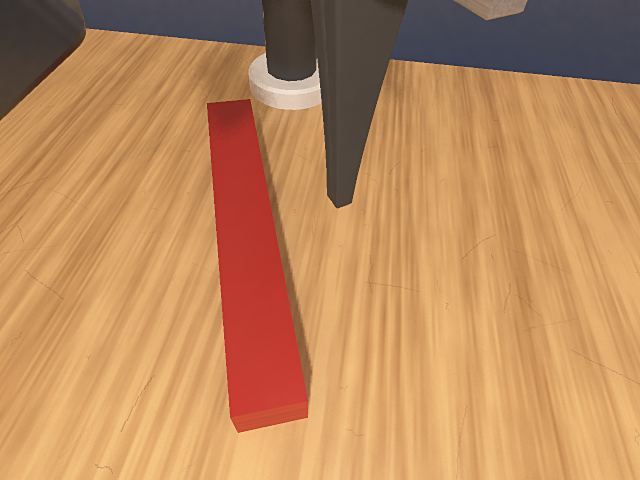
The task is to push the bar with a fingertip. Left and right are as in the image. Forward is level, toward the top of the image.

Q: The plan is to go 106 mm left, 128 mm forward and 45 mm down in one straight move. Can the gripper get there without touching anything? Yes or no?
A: Yes
